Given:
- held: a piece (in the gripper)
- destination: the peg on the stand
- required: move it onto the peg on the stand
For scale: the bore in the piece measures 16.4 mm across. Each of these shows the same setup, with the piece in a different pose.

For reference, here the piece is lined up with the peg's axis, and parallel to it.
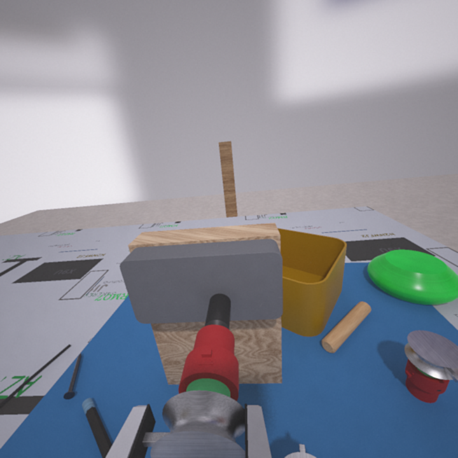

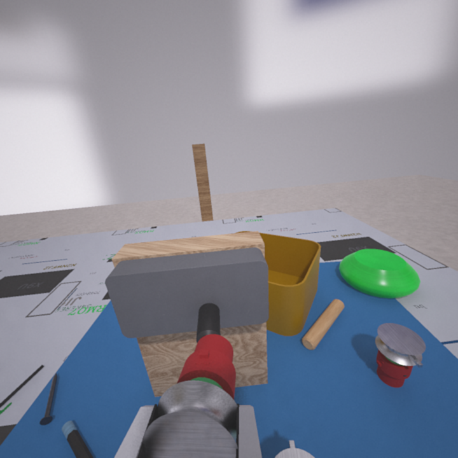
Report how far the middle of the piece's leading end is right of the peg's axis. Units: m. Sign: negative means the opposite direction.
0.0040

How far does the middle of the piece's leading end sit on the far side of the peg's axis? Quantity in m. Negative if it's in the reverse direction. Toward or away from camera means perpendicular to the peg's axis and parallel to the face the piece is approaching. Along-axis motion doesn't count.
-0.0002
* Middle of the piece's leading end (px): (214, 351)
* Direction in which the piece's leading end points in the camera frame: [0.10, -0.16, 0.98]

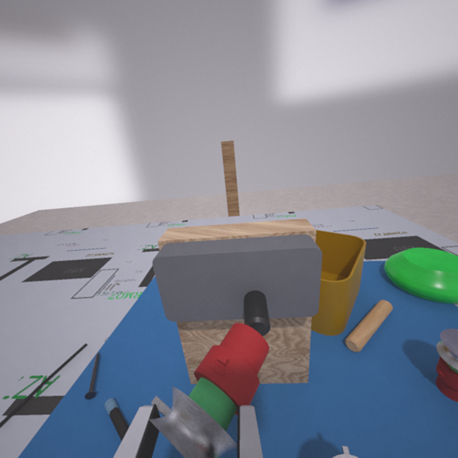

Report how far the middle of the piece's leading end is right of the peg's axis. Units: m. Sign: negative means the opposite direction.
-0.0044

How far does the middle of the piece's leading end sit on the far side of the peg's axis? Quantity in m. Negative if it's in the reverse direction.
-0.0052
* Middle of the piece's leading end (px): (250, 337)
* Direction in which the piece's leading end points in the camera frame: [0.55, -0.53, 0.65]

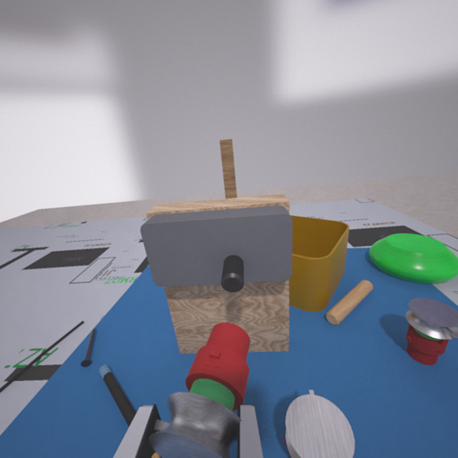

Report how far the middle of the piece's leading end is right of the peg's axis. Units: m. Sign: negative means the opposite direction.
0.0009

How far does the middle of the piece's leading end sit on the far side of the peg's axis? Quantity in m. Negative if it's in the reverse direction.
0.0164
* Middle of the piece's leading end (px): (230, 336)
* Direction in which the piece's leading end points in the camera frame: [0.27, -0.45, 0.85]
